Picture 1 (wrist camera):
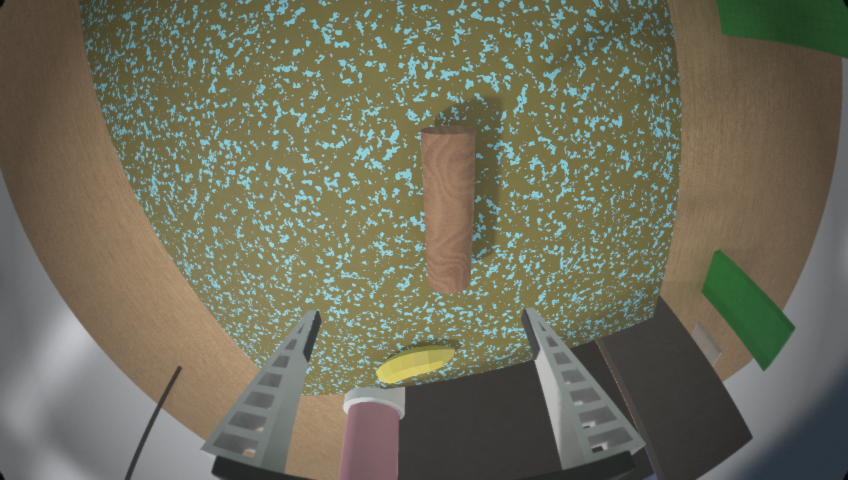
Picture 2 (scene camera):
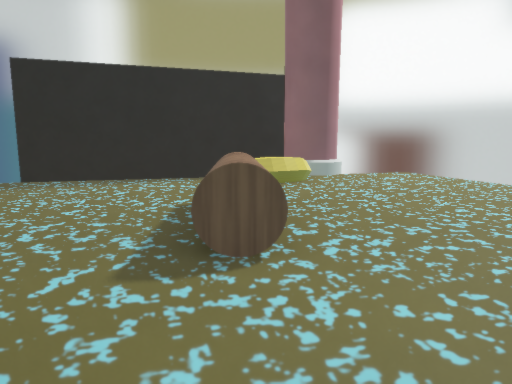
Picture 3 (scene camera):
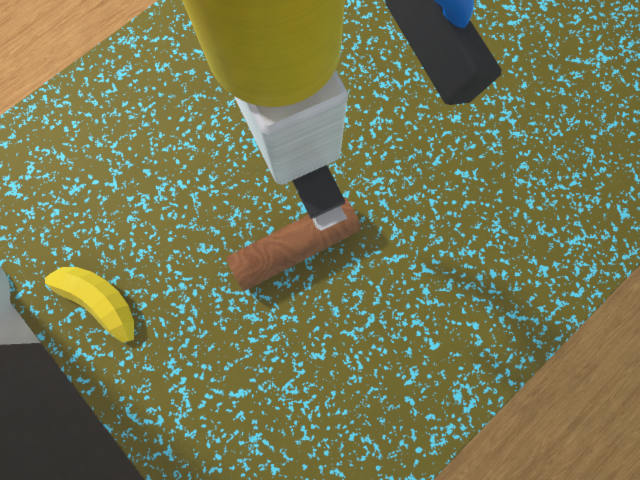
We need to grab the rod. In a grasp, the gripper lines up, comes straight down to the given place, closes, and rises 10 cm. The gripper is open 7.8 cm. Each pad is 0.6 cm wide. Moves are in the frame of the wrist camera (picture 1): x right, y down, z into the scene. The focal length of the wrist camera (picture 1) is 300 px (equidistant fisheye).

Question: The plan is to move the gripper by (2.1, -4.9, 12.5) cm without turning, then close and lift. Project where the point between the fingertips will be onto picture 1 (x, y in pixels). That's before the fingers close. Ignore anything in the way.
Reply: (449, 213)

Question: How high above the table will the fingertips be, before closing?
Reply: 1.0 cm

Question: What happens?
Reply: It's held firmly, and lifts cleanly.

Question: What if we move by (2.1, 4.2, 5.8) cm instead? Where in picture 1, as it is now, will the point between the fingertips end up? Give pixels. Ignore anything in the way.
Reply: (457, 360)

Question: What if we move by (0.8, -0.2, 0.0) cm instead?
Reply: (442, 311)
